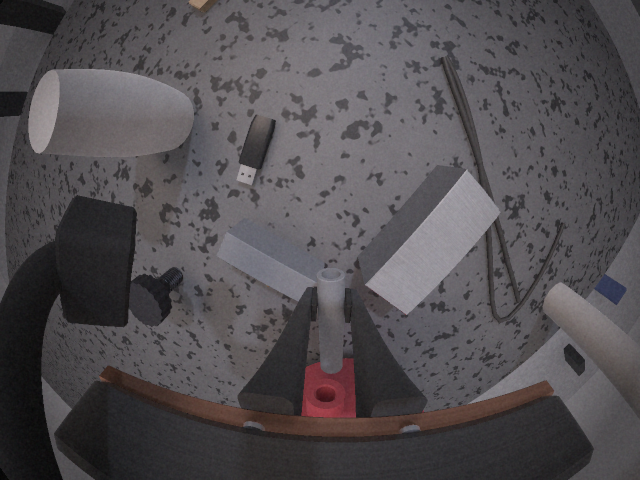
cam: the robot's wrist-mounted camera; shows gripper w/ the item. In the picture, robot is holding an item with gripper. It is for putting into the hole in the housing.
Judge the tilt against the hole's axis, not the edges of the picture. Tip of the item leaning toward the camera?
No
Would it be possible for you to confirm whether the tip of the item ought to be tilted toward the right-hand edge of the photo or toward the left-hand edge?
It ought to be tilted toward the left-hand edge.
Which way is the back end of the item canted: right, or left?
It's canted left.
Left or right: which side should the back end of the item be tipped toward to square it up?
Right
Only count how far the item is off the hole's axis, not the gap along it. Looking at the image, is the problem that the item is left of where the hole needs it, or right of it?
It's right of it.
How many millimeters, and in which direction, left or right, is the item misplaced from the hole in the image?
2.5 mm, right
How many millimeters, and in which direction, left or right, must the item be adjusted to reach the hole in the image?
2.5 mm, left
